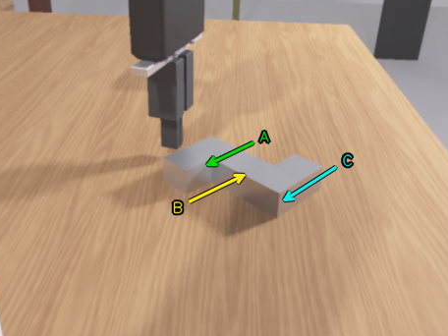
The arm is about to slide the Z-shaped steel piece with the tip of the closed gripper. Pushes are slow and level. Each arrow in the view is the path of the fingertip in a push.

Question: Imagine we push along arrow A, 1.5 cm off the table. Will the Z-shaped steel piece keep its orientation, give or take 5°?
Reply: No.
